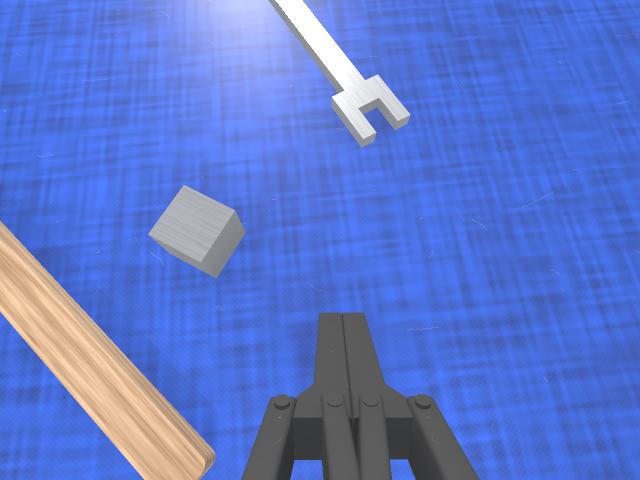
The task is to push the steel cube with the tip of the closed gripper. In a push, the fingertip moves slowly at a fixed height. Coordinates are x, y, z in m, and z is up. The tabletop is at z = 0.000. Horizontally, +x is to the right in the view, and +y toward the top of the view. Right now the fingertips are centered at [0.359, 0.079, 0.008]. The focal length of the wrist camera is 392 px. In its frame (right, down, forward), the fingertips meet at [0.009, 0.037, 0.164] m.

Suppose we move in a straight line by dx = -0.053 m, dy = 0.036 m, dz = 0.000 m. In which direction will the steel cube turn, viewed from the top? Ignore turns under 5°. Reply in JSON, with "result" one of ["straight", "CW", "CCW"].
{"result": "straight"}
